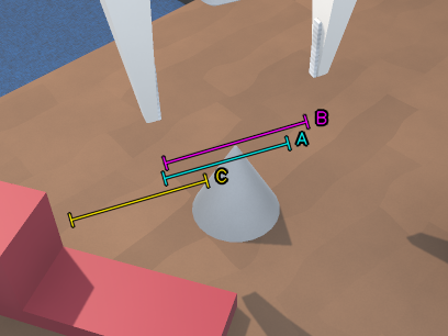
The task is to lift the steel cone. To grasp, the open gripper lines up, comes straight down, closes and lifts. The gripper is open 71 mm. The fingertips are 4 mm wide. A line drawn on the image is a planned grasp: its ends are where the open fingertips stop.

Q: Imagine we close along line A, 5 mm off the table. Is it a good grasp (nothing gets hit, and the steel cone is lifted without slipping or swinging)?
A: No
